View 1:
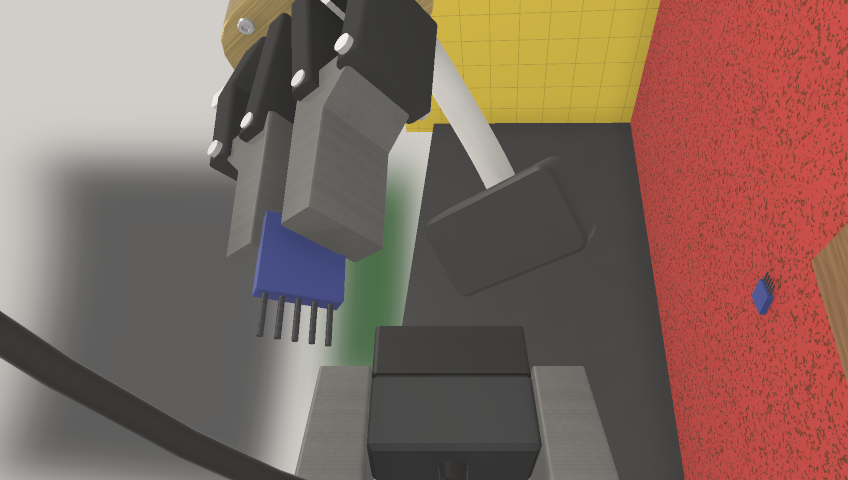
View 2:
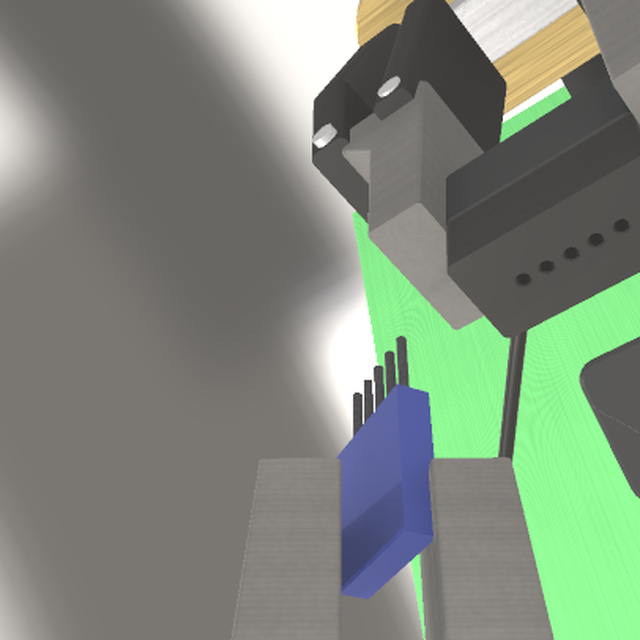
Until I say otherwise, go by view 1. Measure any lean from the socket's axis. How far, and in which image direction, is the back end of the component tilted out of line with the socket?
4° to the left
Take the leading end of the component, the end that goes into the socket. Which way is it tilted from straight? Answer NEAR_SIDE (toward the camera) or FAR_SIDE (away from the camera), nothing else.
FAR_SIDE
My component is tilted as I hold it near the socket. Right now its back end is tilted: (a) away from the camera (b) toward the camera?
b
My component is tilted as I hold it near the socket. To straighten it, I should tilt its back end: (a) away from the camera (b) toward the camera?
a
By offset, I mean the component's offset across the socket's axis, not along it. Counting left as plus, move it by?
-30.9 mm
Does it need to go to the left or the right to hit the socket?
right
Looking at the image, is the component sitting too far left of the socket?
Yes
